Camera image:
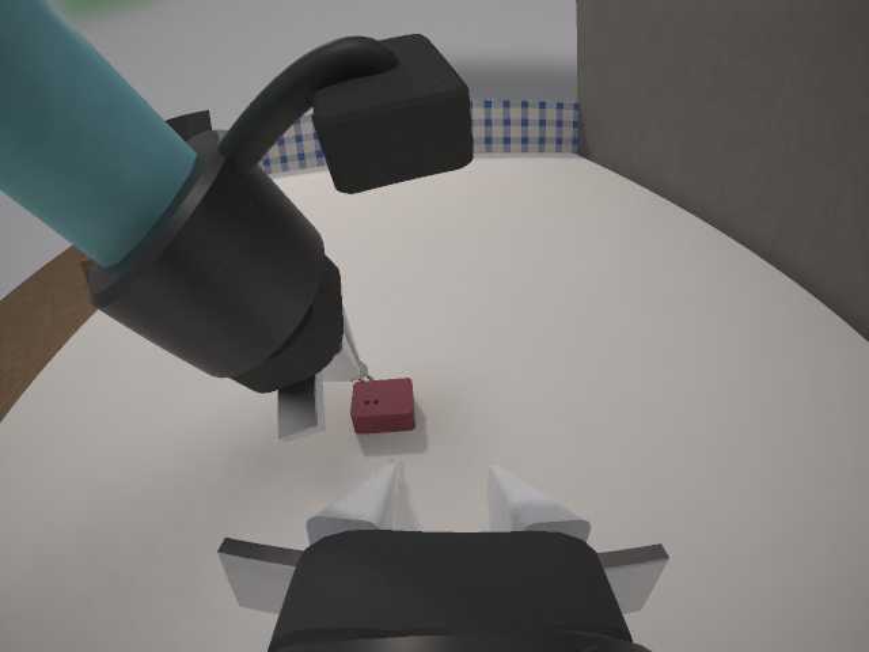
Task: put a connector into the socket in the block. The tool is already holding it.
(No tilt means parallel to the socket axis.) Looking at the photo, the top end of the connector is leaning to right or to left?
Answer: left
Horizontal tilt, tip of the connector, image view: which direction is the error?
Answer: Right
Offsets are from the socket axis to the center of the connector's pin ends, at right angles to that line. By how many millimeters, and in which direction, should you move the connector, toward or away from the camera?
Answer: 2.1 mm toward the camera
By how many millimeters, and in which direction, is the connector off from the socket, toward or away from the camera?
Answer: 2.1 mm away from the camera
